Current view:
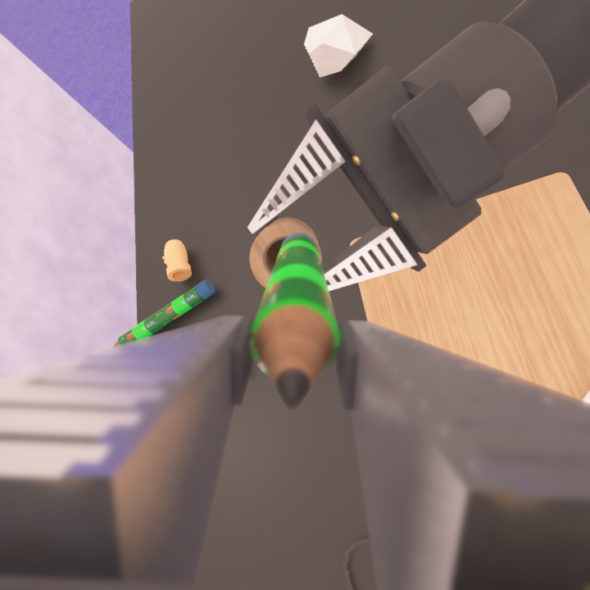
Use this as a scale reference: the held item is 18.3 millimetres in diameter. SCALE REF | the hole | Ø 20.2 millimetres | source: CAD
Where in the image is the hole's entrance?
x=285, y=259
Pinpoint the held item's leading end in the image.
x=299, y=251
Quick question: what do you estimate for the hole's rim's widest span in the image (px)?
40 px
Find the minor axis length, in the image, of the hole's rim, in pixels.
39 px
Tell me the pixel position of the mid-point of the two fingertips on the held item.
x=295, y=343
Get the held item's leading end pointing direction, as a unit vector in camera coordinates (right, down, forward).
[0.01, -0.25, 0.97]
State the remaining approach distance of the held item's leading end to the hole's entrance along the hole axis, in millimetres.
Hard to tell from nearly end-on: probably 0 to 6 mm. A look from the side would help.
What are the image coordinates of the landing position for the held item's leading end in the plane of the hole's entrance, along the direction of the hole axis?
x=299, y=250
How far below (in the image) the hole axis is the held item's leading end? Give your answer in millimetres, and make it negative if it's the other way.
-4.3
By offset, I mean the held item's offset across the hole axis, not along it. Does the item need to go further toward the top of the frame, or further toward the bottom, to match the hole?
Further toward the bottom
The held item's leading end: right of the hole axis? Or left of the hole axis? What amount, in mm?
Right, 6.8 mm
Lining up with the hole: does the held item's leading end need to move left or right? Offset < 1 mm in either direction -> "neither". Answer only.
Left
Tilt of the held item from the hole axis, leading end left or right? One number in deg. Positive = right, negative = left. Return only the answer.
0
